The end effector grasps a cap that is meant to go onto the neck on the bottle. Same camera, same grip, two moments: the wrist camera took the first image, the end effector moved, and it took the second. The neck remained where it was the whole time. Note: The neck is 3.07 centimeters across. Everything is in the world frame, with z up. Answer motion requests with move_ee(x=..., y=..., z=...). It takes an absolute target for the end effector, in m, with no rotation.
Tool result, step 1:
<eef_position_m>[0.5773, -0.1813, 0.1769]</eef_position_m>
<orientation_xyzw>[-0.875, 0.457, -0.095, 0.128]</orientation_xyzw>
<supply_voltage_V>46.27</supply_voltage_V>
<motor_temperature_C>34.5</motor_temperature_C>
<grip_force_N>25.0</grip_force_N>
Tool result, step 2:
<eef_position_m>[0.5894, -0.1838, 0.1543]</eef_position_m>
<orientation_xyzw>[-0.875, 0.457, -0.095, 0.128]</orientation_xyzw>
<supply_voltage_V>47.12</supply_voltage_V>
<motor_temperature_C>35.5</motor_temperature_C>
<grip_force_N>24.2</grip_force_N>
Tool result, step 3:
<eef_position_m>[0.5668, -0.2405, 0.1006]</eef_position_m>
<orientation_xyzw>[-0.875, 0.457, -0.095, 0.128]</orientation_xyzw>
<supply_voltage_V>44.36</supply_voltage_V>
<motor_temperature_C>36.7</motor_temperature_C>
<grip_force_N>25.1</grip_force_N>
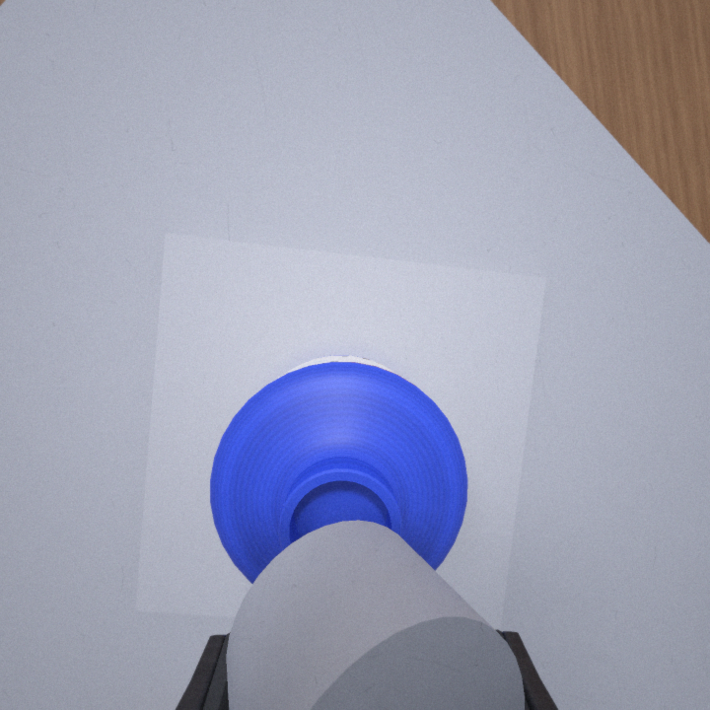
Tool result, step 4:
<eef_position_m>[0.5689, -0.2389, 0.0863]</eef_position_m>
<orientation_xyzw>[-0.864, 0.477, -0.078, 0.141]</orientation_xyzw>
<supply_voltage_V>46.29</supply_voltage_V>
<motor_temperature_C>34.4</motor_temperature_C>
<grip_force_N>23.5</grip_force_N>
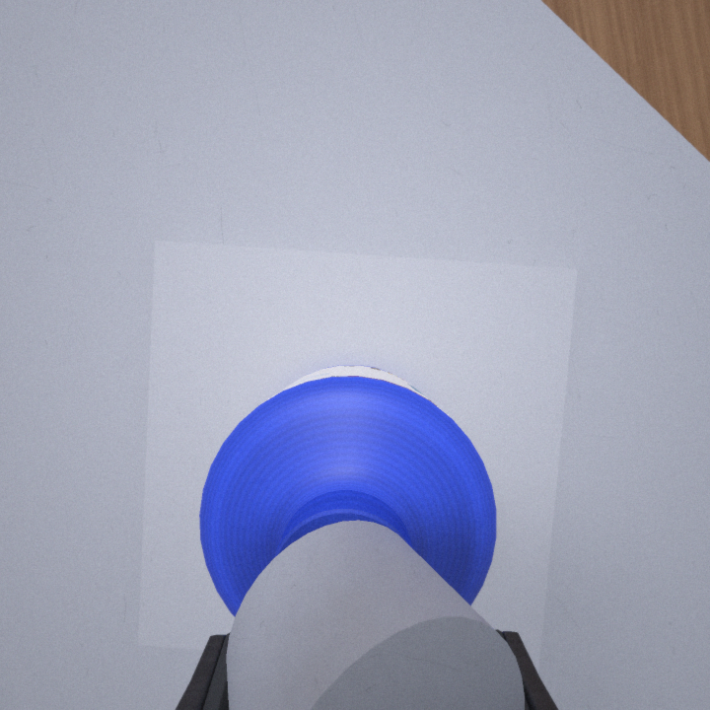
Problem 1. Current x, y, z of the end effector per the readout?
[0.5689, -0.2389, 0.0863]

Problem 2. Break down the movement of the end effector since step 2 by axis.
[-0.0205, -0.0551, -0.0680]

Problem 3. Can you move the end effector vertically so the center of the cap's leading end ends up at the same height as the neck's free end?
move_ee(x=0.5689, y=-0.2389, z=0.0768)
